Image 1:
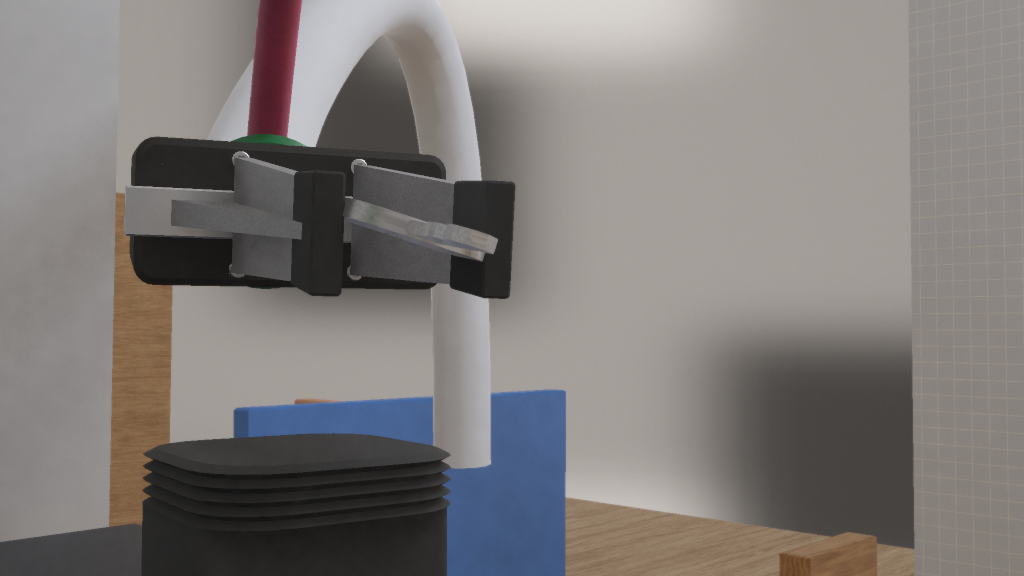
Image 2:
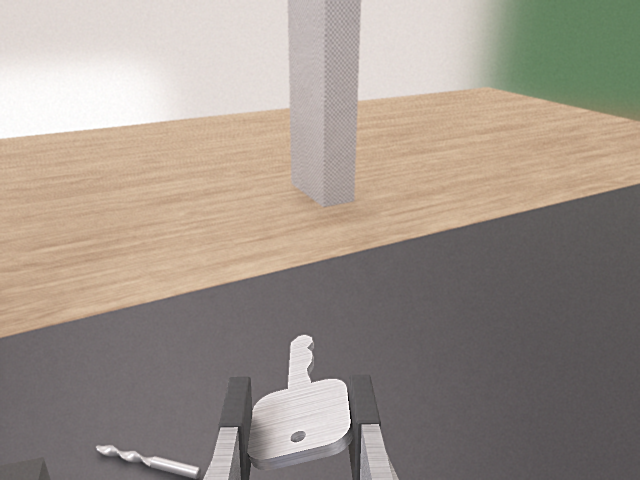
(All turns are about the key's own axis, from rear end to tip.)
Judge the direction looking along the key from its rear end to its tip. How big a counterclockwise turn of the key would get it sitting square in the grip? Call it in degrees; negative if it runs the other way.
-16
